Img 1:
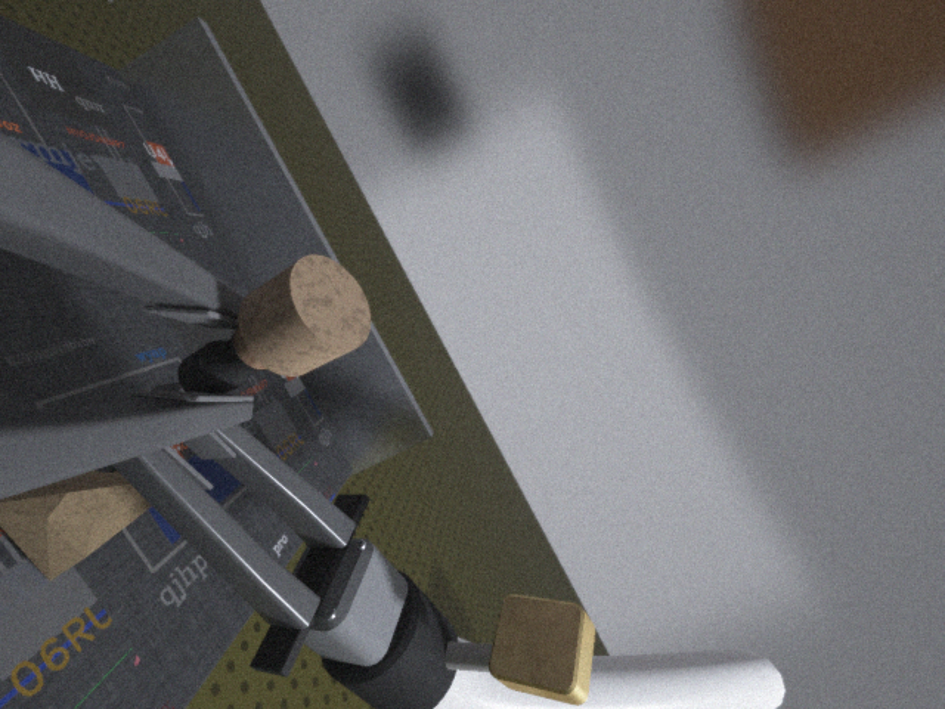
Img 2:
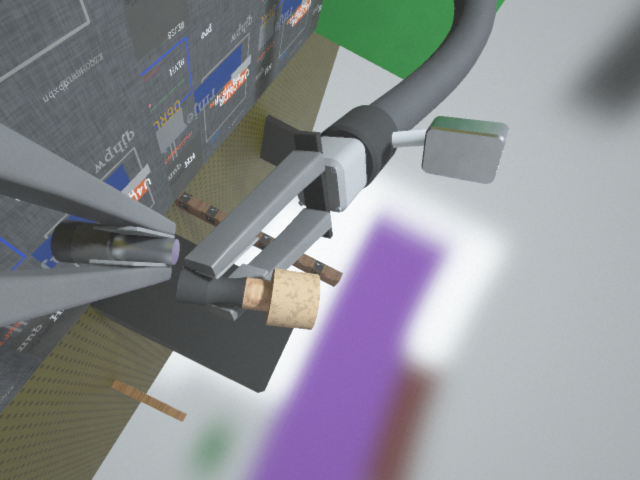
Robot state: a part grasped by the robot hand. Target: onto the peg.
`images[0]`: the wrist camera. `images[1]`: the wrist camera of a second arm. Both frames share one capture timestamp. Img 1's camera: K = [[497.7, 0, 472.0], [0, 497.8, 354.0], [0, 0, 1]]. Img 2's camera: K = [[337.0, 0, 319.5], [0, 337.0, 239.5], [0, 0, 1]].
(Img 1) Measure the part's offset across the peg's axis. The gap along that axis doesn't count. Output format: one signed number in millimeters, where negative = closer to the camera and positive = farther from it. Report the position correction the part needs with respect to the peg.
-13.0
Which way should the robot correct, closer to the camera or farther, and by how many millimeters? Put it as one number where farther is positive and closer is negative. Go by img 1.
-13.0 mm
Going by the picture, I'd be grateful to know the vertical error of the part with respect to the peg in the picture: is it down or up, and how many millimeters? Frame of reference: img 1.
Up, 11.4 mm
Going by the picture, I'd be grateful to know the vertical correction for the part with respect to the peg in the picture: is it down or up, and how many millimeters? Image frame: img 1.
Down, 11.4 mm
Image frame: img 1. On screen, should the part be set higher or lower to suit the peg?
lower
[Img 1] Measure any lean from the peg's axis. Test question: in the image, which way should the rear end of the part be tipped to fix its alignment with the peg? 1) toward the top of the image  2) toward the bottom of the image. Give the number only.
2
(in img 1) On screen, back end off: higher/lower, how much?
Higher, 4°
